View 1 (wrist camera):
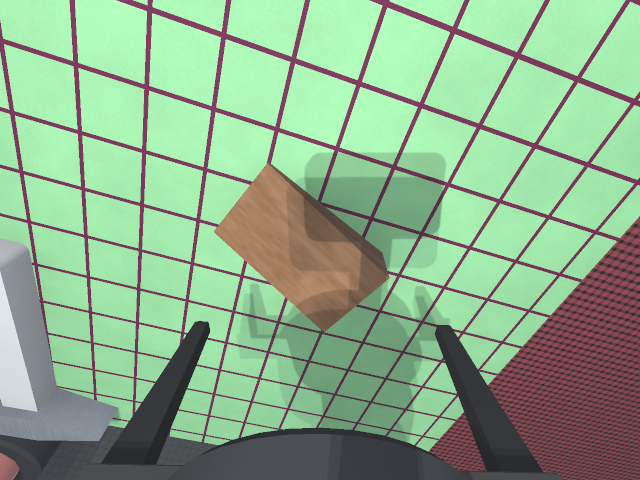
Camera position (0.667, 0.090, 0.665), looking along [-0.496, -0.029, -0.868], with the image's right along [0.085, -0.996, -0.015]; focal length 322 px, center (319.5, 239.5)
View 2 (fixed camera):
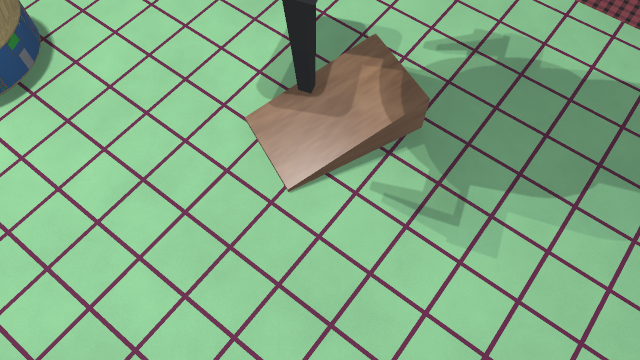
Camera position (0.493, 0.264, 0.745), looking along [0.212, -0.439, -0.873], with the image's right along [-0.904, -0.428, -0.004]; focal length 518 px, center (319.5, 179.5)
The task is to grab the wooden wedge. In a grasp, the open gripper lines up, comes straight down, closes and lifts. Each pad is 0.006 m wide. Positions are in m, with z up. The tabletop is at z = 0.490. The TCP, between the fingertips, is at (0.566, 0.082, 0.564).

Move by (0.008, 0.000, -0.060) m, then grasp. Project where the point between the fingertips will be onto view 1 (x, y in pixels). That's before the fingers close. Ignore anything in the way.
(323, 240)

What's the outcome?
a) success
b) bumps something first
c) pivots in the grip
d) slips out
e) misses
d
